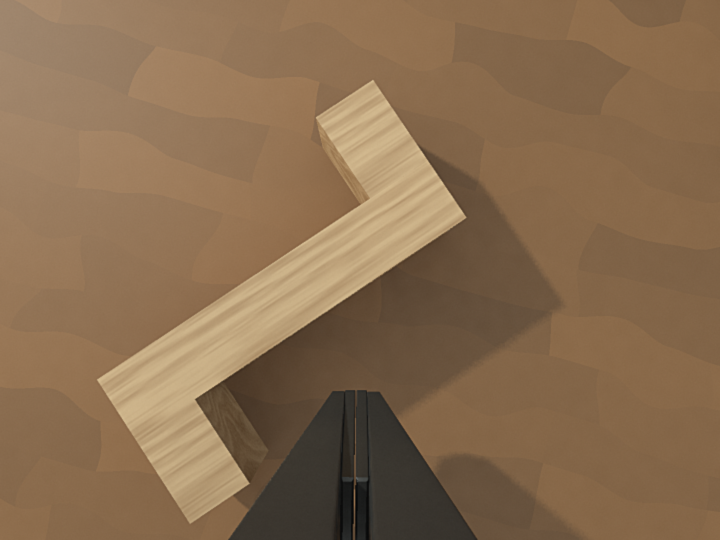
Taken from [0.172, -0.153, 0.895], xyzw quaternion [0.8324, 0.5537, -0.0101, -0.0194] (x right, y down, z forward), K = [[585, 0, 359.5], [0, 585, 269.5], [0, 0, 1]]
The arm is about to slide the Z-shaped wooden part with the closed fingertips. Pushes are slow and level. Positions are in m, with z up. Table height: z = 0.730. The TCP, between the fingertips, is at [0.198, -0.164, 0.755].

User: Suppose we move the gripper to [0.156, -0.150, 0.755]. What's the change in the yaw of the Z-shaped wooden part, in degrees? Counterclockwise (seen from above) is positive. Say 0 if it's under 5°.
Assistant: 19
